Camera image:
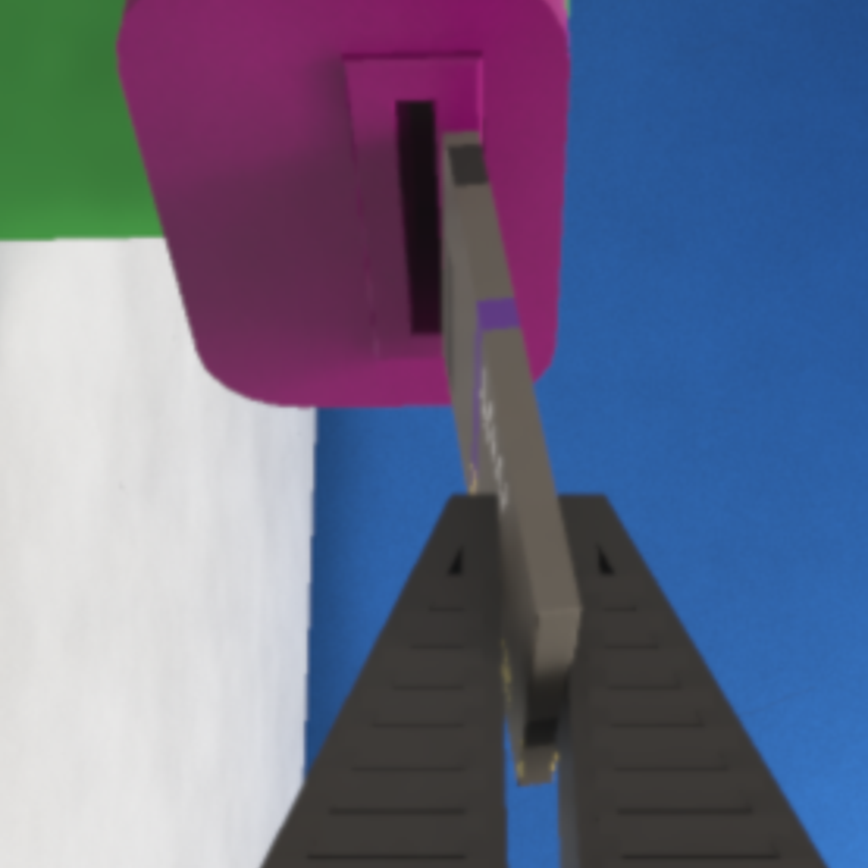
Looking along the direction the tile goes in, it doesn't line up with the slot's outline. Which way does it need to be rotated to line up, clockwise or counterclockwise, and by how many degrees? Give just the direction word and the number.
counterclockwise 2

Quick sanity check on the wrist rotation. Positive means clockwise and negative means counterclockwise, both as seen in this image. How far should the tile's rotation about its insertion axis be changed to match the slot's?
-2°

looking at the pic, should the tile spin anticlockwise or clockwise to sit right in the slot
anticlockwise

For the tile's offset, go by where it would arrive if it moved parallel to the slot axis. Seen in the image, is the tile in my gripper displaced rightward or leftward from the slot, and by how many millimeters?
Rightward, 4 mm

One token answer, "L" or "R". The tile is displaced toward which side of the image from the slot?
R

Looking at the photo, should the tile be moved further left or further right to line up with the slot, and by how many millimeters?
Further left, 4 mm

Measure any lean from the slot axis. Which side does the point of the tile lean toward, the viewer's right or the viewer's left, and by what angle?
The viewer's left, 8°

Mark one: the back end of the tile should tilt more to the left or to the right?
left

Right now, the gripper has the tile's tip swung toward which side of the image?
Left

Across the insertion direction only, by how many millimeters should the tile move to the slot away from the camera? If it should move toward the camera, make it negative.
-2 mm
